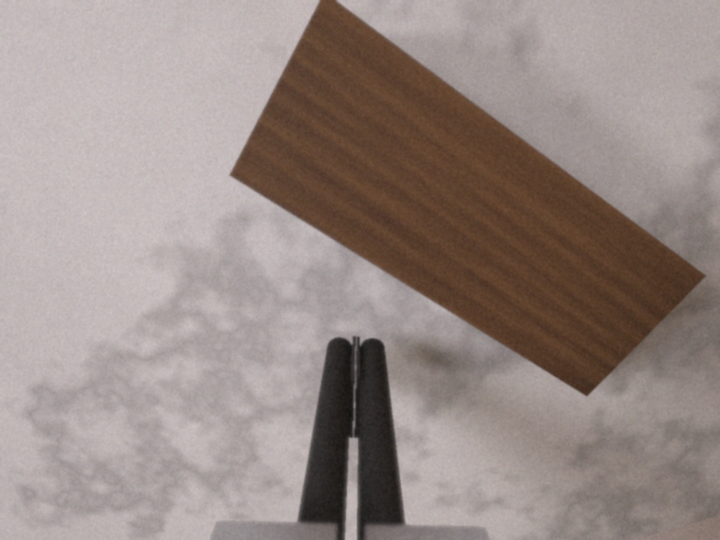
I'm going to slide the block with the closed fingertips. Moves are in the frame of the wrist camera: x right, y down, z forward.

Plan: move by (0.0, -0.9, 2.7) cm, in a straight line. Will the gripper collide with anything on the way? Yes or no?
Yes
